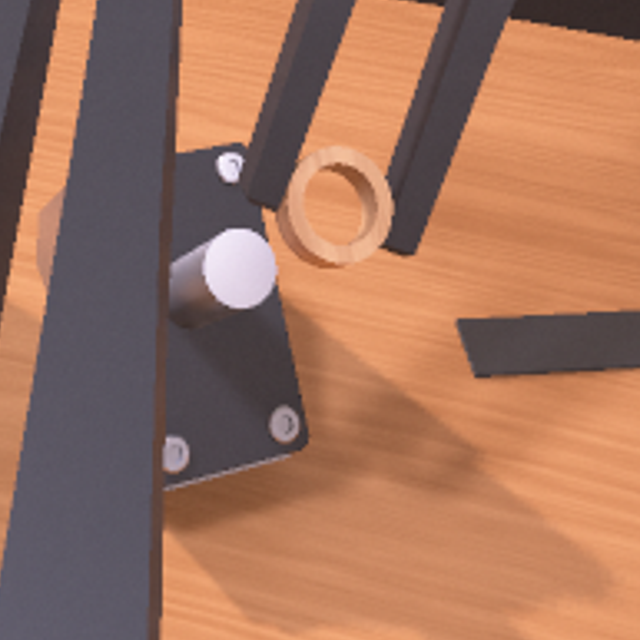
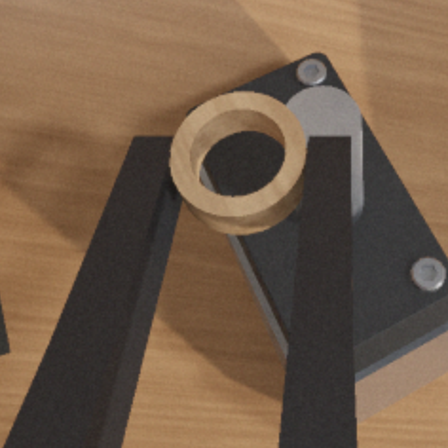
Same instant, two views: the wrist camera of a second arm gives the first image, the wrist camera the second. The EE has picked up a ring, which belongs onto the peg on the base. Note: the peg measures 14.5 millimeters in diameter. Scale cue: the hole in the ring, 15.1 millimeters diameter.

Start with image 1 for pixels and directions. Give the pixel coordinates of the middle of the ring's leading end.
[326, 210]

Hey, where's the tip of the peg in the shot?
[240, 267]

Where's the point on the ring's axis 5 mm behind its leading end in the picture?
[335, 206]

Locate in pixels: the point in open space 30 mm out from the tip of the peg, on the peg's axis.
[288, 243]

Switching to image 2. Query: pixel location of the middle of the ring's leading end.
[245, 172]

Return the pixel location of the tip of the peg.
[321, 121]

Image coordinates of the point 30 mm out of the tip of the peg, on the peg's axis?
[312, 31]

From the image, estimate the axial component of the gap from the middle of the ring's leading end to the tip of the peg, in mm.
8.1 mm

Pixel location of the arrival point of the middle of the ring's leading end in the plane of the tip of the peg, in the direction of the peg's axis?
[250, 192]

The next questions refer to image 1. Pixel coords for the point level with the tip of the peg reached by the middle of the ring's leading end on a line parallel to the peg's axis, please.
[312, 217]

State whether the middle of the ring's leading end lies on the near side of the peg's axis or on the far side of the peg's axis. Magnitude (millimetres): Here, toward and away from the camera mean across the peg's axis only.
far side, 17.7 mm

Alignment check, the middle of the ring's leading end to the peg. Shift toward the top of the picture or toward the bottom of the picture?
down

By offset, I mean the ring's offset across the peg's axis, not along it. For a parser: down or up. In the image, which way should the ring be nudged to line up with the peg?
down

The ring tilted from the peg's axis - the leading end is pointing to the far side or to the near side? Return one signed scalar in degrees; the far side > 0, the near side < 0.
-1

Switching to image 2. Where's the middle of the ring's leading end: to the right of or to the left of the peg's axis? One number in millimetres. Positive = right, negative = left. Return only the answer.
-14.2

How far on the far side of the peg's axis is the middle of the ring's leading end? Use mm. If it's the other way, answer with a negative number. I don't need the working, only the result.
-10.7

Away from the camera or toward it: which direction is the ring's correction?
Away from the camera.
